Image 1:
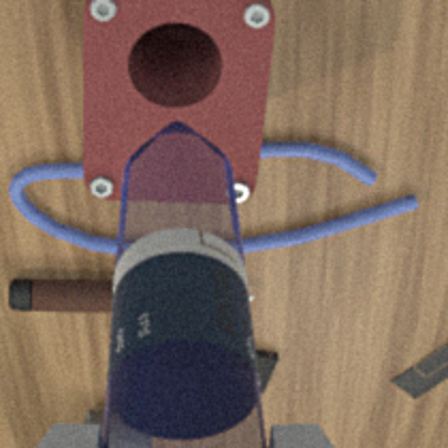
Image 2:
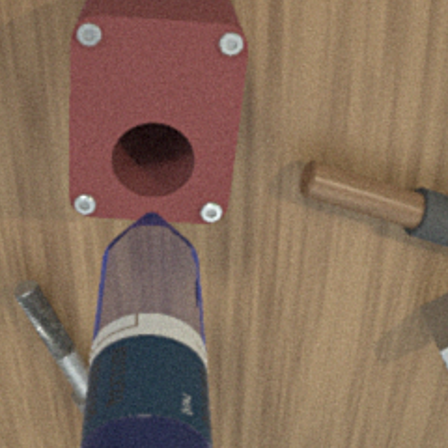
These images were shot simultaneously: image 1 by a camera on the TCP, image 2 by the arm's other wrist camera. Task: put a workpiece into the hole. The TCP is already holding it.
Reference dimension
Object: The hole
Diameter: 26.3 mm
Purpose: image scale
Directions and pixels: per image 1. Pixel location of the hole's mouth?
[175, 66]
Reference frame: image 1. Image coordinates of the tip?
[177, 131]
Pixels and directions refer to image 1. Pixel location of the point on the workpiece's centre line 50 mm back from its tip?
[180, 267]
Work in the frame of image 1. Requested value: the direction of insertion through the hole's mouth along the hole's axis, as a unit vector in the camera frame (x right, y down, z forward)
[-0.02, -0.51, 0.86]
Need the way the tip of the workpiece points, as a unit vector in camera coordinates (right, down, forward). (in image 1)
[-0.02, -0.51, 0.86]
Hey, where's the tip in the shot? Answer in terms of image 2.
[151, 221]
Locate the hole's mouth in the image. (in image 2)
[153, 160]
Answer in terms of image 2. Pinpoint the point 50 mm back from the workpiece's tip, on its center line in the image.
[148, 345]
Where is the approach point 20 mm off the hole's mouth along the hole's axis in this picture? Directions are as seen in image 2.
[152, 191]
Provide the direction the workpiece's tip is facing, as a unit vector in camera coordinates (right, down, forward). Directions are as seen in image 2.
[0.02, -0.54, 0.84]
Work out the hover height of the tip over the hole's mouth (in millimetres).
37 mm
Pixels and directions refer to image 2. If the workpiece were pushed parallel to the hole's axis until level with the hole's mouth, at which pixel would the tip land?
[152, 160]
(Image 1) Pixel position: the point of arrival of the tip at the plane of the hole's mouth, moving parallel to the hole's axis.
[175, 66]
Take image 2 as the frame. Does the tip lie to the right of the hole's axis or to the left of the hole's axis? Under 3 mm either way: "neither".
neither
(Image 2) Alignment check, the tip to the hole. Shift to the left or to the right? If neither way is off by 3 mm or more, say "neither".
neither
